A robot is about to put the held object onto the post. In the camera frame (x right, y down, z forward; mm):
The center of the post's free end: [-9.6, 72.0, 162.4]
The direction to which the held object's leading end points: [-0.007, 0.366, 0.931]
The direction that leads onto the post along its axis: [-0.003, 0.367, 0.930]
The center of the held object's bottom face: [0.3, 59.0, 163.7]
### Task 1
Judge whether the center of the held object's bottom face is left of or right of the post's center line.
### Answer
Right

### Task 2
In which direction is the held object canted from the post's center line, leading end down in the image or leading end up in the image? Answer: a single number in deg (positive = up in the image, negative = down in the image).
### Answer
0

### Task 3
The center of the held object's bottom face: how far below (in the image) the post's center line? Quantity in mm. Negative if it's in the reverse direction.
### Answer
-12.5
